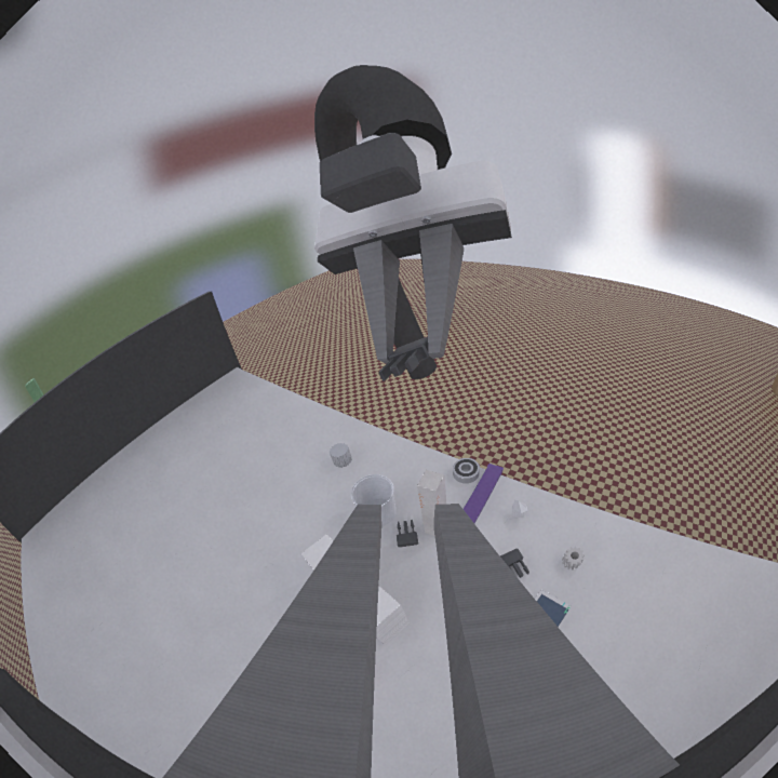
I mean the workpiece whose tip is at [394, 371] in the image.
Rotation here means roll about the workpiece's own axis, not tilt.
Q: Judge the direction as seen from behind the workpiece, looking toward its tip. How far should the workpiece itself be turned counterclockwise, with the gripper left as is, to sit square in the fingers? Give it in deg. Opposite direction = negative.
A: 13

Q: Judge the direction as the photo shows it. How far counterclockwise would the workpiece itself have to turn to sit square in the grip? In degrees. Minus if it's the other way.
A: -13

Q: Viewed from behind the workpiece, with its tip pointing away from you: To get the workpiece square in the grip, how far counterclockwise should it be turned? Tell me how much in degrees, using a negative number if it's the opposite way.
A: 13

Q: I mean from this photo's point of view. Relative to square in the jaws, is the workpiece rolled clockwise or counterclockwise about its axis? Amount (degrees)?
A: 13° counterclockwise
